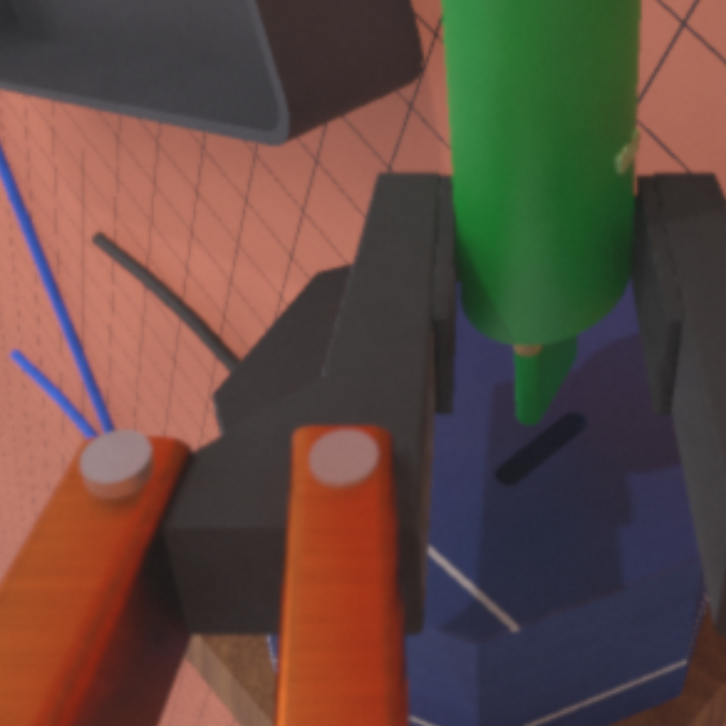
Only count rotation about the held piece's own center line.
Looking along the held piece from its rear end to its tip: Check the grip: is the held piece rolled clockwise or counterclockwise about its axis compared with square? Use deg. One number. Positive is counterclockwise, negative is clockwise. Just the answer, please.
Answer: -25
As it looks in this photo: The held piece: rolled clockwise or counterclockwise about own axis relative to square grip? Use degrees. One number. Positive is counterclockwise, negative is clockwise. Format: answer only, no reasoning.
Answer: -25
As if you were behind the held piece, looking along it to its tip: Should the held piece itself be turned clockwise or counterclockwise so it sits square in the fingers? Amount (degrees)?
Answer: 25 deg counterclockwise
